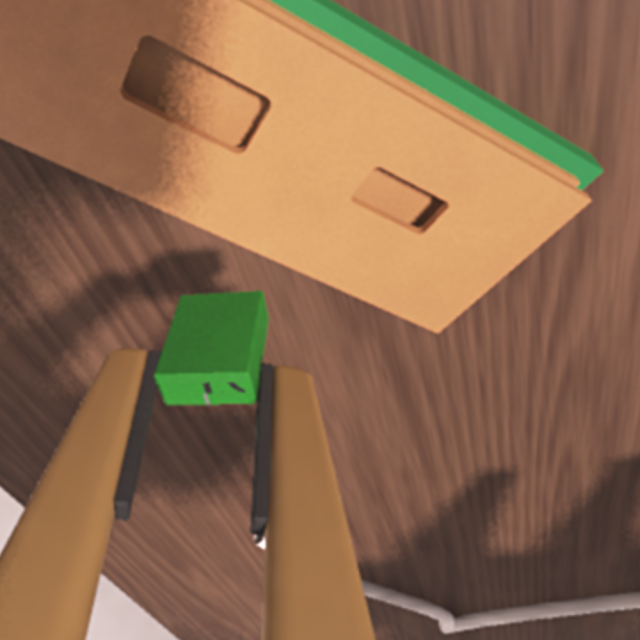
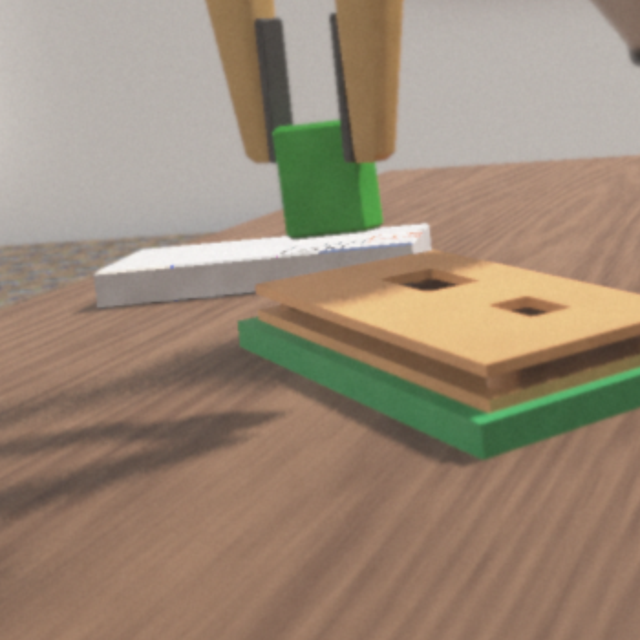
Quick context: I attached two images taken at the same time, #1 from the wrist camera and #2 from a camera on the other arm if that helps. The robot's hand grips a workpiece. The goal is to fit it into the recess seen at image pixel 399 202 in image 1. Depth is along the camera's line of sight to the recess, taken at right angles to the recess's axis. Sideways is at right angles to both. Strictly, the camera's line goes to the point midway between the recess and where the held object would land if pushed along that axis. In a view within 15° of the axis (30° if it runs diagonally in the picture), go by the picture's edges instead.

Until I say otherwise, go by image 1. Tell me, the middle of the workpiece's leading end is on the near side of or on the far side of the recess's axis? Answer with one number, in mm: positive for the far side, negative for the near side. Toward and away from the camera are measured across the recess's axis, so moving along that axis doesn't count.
9

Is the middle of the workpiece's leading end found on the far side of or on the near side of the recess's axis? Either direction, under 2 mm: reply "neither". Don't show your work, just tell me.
far side

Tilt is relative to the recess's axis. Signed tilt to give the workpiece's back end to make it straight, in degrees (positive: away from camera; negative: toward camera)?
+3.2°

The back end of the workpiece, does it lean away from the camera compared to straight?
No

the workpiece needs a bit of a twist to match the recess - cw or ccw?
cw

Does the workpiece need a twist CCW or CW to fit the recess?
It needs a 39.0° twist CW.

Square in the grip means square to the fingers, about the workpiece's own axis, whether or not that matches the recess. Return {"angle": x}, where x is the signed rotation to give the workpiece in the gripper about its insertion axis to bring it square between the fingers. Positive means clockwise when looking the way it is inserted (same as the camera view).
{"angle": 16.9}

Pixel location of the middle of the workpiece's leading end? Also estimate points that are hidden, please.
[225, 304]

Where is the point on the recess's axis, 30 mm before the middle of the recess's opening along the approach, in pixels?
[428, 323]

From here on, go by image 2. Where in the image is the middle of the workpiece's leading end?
[336, 234]

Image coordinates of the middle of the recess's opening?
[529, 306]

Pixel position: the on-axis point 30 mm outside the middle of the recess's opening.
[514, 142]

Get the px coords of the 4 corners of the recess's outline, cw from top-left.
[486, 305], [526, 295], [573, 307], [531, 317]

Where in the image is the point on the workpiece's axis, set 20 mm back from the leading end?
[321, 123]

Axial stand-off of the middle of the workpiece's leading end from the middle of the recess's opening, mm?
16 mm

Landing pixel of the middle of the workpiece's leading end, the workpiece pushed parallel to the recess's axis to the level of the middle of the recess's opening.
[345, 320]

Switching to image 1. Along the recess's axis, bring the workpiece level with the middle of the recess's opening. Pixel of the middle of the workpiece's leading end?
[232, 248]

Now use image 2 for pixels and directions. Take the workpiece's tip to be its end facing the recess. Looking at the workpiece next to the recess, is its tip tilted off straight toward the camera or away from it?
Its tip is tilted off toward the camera.

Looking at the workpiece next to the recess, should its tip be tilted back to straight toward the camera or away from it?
Its tip should be tilted back away from the camera.

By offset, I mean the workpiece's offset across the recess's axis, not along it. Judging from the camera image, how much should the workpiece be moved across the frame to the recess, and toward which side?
31 mm toward the right
